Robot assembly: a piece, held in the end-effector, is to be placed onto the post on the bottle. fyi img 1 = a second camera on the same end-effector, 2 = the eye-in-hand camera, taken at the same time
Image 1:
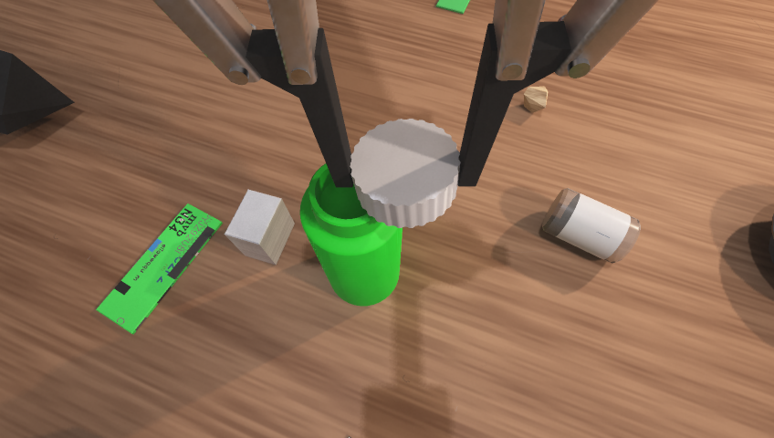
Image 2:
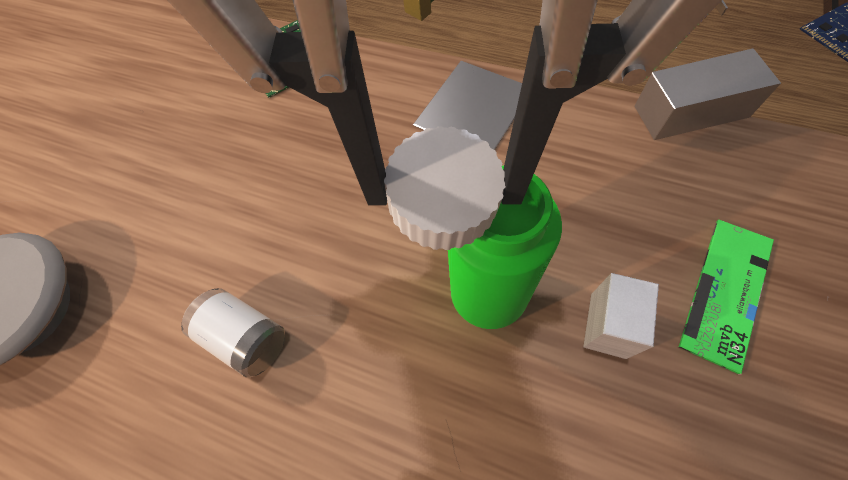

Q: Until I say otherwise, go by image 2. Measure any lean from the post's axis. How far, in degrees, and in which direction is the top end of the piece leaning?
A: 5° to the right
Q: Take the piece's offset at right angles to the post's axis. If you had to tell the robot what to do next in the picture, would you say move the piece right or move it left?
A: I'd say move it right.
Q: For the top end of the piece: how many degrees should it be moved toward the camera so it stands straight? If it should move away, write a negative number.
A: -4°
